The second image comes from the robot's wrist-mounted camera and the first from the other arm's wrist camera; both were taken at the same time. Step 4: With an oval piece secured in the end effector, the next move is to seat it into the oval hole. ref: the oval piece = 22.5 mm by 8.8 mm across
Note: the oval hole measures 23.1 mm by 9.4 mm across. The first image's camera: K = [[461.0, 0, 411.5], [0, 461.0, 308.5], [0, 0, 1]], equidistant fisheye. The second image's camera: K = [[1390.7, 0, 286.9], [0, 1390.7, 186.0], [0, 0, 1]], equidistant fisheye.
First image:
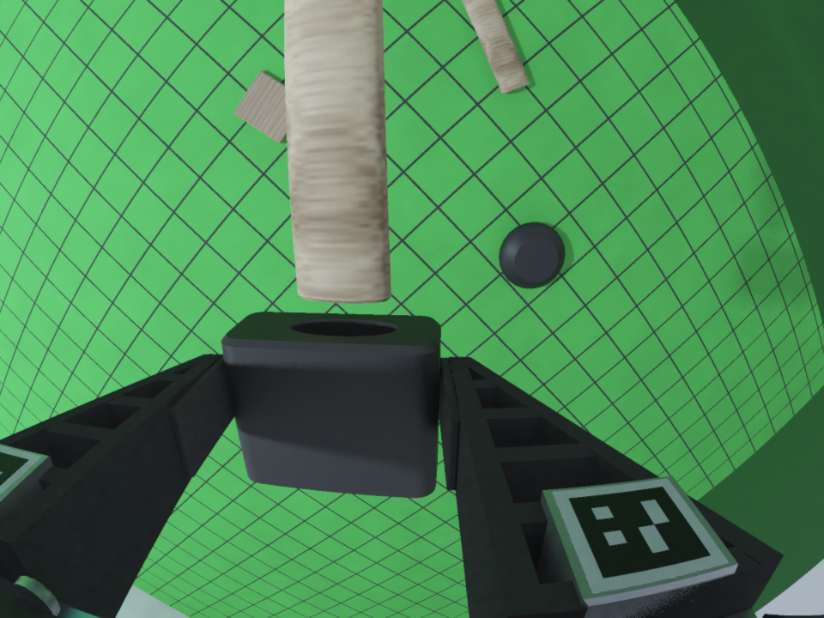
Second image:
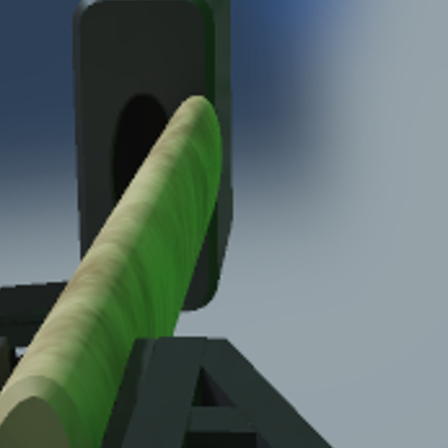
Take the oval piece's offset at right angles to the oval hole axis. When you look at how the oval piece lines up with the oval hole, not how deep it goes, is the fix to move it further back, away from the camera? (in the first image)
No
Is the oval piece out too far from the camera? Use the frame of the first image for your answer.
Yes
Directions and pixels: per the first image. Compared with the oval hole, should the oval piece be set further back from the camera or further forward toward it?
Further forward
